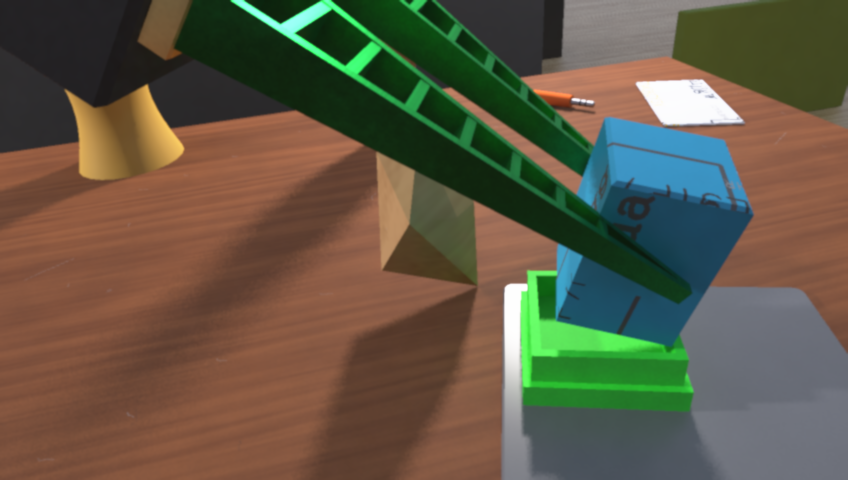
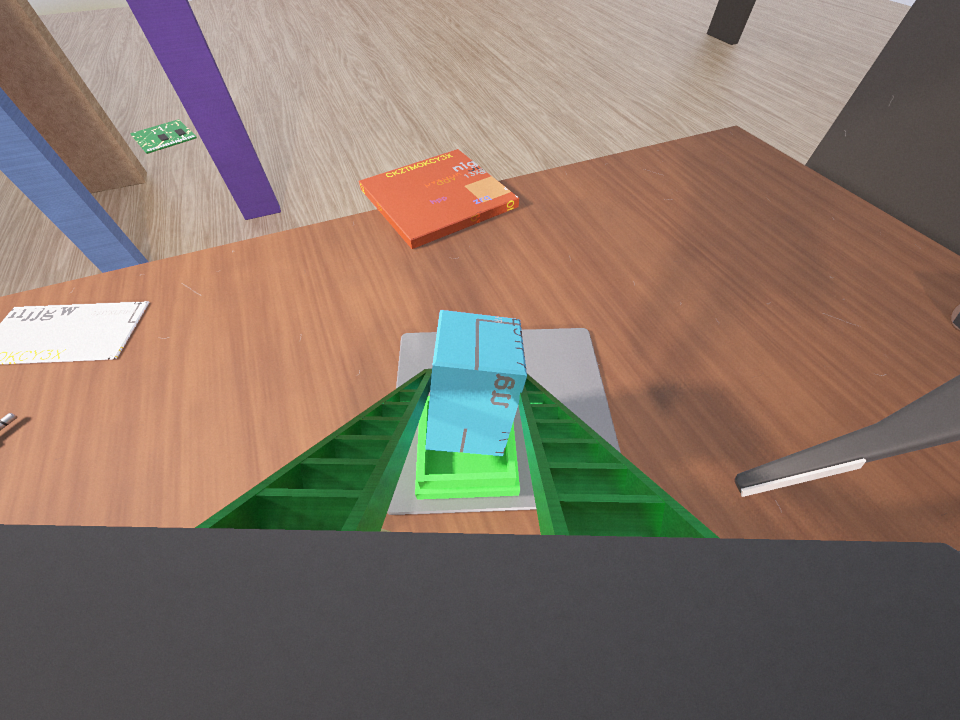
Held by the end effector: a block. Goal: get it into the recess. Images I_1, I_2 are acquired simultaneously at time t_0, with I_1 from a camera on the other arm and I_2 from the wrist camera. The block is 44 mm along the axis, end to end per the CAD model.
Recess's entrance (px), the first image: [599, 310]
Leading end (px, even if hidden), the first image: [609, 295]
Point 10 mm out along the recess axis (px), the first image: [602, 280]
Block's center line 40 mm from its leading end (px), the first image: [666, 175]
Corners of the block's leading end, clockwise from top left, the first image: [559, 252], [653, 272], [665, 345], [558, 321]
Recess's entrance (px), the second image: [466, 434]
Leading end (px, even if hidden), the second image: [465, 423]
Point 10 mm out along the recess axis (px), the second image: [465, 423]
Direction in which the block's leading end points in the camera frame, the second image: [-0.14, 0.74, 0.66]
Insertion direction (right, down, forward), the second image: [0.00, 0.59, 0.81]
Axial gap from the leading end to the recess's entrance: 5.0 mm
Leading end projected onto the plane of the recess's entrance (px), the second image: [465, 429]
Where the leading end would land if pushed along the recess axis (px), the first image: [607, 310]
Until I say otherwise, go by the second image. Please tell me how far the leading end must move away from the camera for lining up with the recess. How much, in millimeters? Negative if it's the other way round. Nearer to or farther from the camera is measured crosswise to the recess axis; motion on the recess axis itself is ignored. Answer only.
-2.2
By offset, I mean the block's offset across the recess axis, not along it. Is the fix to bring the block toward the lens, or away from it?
Toward the lens, 2.2 mm.
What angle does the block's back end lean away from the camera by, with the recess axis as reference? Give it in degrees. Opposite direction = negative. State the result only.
12
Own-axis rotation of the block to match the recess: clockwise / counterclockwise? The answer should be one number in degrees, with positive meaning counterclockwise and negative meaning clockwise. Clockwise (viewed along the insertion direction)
3
